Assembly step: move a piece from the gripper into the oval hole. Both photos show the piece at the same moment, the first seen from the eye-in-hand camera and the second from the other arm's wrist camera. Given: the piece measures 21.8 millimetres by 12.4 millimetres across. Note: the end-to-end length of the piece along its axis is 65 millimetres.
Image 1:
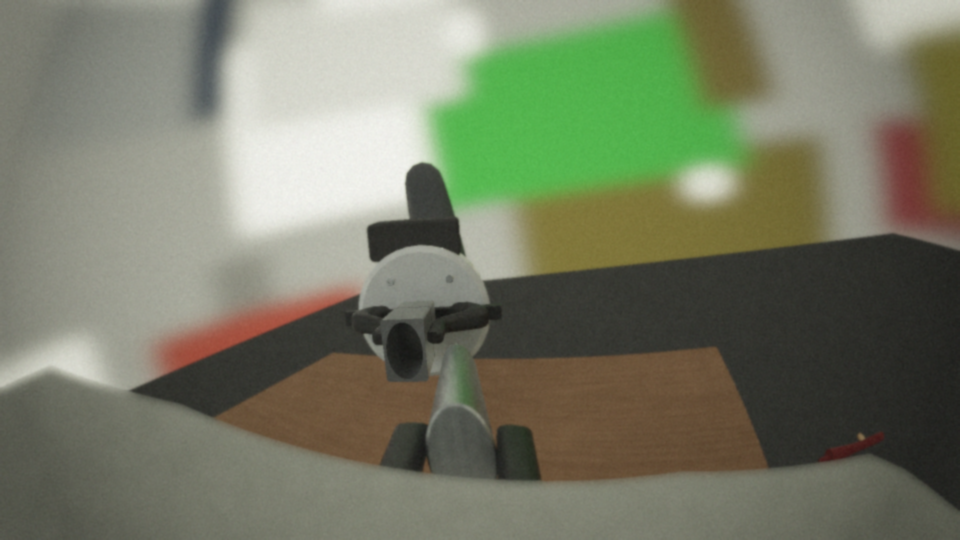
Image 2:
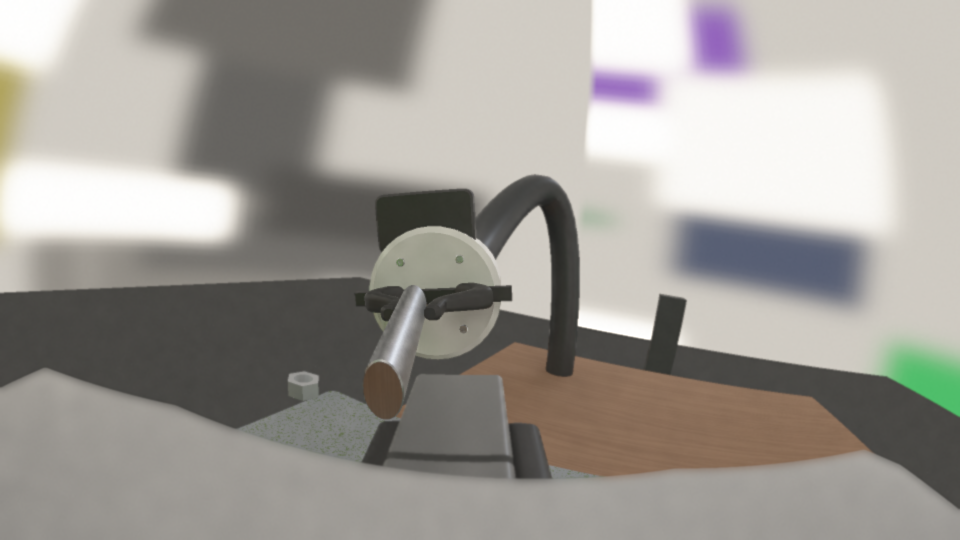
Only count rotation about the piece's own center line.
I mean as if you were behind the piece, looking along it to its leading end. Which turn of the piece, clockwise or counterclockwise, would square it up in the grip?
clockwise
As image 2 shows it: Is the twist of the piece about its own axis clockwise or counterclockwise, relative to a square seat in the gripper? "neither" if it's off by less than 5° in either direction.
clockwise
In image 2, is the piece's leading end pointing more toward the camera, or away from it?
toward
